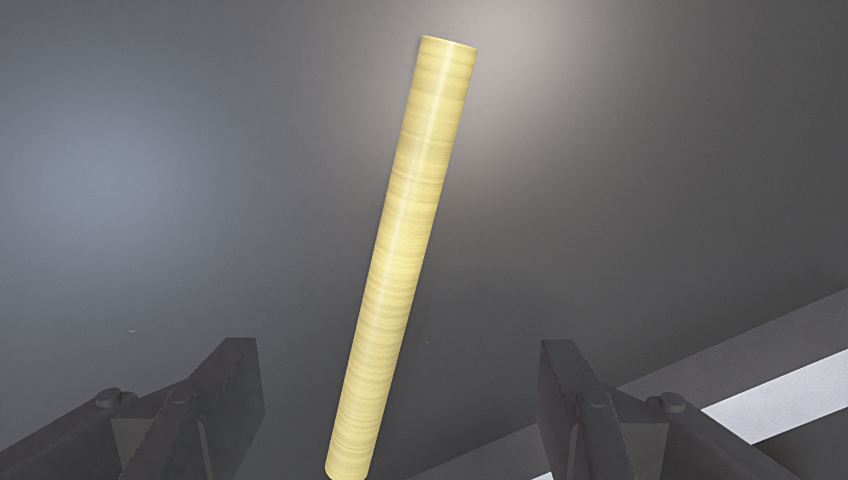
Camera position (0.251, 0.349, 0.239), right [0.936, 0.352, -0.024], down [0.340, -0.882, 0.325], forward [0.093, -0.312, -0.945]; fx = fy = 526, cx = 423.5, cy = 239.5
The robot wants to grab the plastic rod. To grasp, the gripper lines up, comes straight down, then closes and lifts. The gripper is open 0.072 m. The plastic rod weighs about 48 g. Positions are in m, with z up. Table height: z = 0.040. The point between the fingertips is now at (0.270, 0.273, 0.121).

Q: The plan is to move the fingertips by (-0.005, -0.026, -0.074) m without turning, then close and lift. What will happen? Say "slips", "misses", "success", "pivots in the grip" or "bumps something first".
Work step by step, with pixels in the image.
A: Open fingertips: (290, 322) and (467, 322)
Their height above the table: 0.008 m
Way in: clear.
The fingers overlap it by 0.012 m from their tips.
Width at the pads: 0.025 m
Once gripped, the pads press on it head-on.
Weight: about 48 g
Center of mass: (391, 285), 0.018 m horizontally from the middle of where it's gripped
The pads can hold that.
Answer: success
